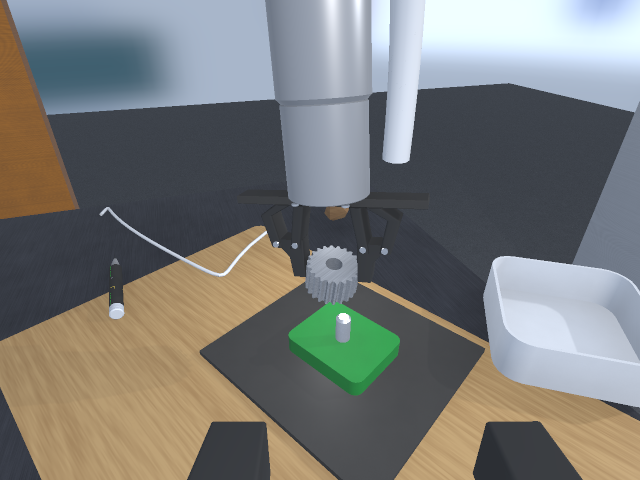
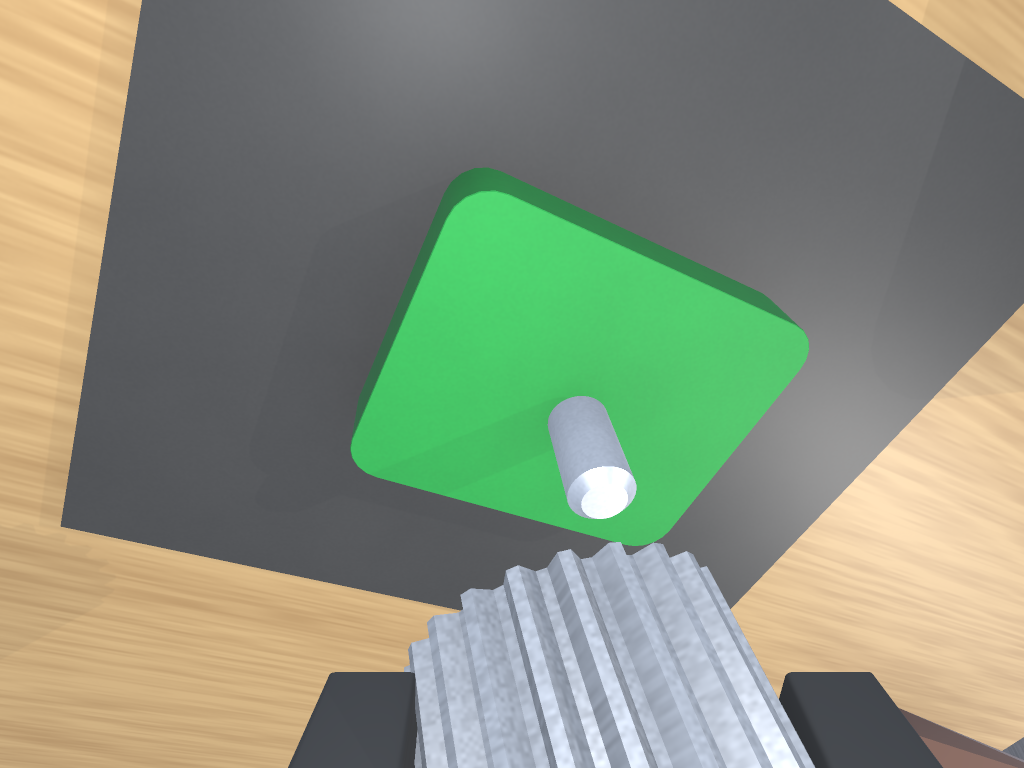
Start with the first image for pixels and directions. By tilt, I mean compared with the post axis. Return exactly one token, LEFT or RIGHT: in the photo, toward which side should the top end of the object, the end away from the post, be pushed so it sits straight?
LEFT

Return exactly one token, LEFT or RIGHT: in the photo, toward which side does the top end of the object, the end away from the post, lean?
RIGHT

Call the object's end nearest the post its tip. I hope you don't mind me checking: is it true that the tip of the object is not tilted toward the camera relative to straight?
Yes

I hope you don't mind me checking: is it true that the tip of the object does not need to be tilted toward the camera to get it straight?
No

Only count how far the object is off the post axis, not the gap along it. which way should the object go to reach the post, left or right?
right

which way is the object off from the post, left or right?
left

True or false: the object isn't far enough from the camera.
False

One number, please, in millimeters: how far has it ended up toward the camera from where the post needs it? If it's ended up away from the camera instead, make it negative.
-6 mm

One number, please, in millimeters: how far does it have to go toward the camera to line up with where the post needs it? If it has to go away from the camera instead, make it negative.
+6 mm
